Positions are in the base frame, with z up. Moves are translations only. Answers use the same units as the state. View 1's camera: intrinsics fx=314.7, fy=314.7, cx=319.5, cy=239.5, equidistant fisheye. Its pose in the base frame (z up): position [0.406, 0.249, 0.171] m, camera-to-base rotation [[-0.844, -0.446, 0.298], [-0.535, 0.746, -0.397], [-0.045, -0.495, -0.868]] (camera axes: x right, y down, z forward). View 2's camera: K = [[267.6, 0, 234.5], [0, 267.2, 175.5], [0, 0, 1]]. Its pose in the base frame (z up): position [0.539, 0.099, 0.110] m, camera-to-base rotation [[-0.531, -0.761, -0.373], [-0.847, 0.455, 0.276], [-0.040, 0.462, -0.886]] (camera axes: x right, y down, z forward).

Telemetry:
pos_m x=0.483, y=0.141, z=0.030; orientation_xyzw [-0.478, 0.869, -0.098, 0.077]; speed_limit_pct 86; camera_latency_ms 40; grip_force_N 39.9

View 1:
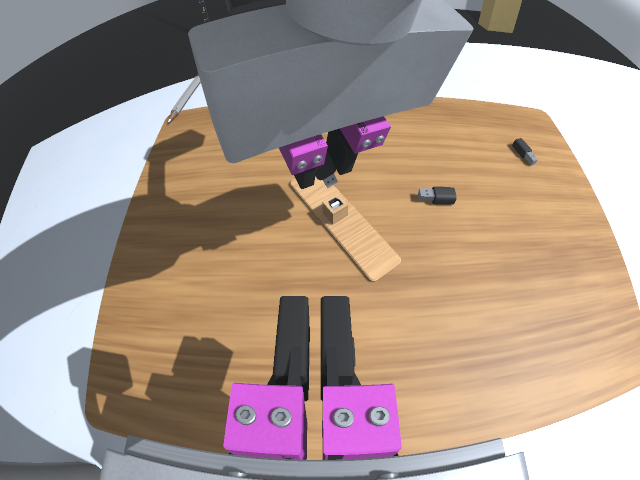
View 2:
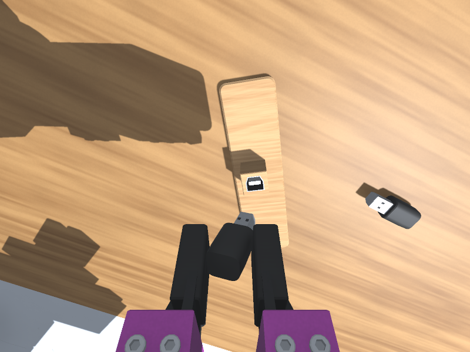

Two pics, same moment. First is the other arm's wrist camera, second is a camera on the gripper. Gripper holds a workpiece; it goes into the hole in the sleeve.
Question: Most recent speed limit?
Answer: 86%
